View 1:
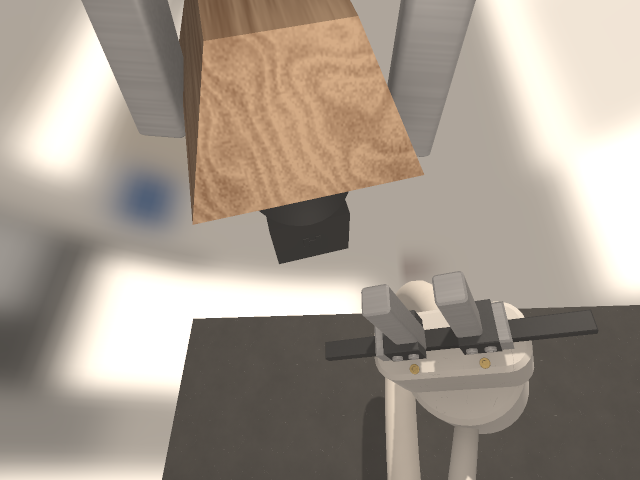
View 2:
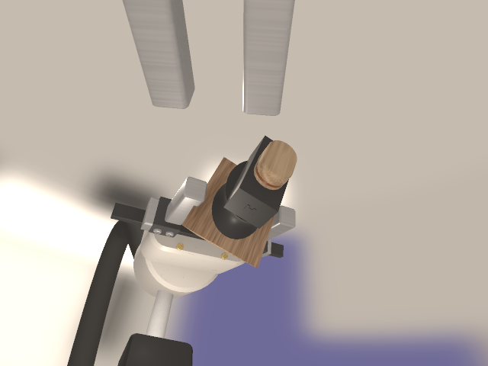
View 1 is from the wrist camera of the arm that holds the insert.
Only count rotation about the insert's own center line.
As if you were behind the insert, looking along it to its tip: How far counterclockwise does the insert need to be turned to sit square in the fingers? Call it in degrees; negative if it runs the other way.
-19
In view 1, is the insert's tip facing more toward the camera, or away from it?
away
